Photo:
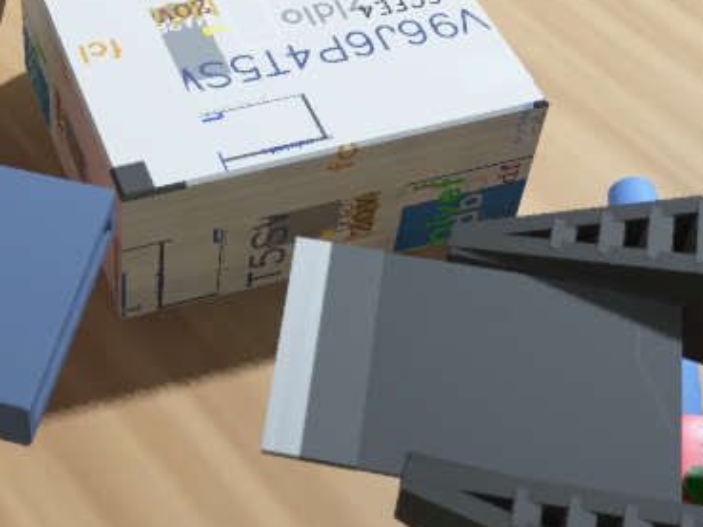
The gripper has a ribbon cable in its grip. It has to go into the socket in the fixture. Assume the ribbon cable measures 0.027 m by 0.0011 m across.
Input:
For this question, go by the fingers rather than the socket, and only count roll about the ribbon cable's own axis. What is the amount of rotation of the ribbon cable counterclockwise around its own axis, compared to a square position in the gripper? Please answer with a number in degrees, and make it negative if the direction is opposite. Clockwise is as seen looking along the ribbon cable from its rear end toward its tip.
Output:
+8

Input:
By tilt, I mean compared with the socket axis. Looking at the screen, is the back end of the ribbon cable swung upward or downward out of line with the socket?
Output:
upward

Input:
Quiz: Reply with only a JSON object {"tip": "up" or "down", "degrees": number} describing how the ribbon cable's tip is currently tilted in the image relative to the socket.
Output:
{"tip": "down", "degrees": 4}

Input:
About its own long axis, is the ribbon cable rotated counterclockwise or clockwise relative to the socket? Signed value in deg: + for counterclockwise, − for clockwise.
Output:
+8

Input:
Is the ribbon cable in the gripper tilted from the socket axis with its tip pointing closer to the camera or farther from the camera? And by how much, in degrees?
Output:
3 degrees closer

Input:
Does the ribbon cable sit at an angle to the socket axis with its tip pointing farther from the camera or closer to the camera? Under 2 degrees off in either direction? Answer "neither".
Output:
closer

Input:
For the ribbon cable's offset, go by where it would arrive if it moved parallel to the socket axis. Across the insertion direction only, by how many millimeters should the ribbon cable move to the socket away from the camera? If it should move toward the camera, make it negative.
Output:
+3.1 mm

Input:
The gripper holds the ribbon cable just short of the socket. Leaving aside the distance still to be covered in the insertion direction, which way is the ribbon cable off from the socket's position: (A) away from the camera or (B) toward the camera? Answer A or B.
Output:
B

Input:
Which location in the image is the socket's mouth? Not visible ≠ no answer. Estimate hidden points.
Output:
(75, 313)

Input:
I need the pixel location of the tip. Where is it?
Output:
(279, 340)

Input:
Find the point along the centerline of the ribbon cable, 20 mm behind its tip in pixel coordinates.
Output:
(463, 372)

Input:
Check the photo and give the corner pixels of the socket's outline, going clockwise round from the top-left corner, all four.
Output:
(110, 217), (110, 230), (36, 418), (35, 405)

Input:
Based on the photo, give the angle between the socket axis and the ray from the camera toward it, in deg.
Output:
79

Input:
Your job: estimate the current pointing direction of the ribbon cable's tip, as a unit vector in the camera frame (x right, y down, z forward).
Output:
[-0.97, -0.15, 0.17]

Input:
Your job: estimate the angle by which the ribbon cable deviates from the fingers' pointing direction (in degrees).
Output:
5

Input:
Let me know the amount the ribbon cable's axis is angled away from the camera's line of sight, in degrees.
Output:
89

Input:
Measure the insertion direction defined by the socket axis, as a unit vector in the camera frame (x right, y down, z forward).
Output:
[-0.95, -0.21, 0.23]

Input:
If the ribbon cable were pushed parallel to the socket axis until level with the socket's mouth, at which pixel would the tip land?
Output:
(74, 292)
